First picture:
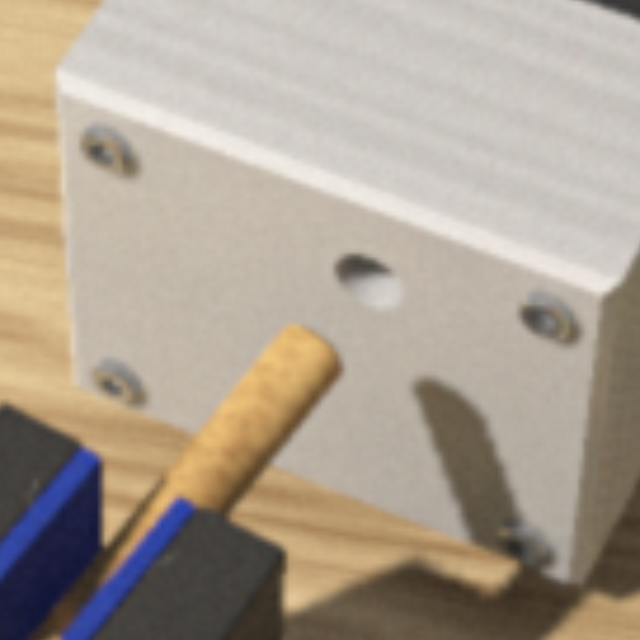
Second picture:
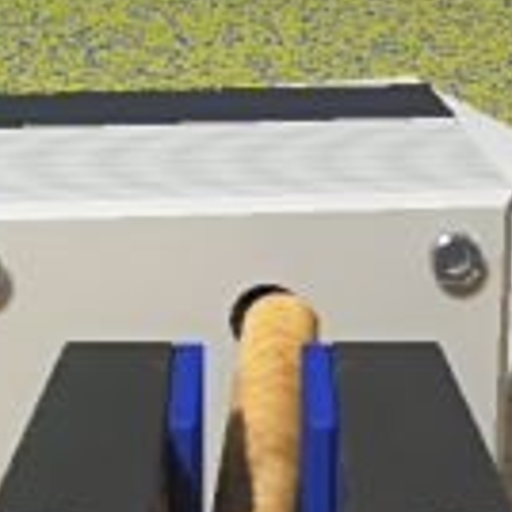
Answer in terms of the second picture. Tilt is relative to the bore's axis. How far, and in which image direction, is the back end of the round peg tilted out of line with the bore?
13° to the left
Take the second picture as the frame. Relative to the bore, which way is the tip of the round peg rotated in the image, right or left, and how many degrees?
Right, 13 degrees
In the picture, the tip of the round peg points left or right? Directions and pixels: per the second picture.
right
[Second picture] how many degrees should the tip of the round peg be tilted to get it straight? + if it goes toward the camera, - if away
-6°
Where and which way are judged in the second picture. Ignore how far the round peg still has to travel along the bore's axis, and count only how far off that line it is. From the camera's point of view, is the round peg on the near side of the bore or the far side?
The near side.
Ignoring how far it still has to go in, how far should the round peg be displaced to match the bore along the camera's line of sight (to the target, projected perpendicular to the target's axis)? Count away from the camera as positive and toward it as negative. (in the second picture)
+3 mm
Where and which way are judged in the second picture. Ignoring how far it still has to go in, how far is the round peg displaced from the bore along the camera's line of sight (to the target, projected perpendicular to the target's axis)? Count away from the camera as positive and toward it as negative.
-3 mm
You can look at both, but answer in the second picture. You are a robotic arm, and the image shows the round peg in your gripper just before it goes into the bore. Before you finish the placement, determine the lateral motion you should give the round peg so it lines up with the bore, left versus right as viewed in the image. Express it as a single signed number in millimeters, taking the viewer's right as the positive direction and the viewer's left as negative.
-1 mm
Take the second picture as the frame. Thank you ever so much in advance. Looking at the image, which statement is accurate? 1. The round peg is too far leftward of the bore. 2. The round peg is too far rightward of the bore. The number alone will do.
2
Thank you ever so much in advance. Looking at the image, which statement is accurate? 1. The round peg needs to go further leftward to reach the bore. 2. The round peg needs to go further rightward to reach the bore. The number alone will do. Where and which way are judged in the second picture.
1
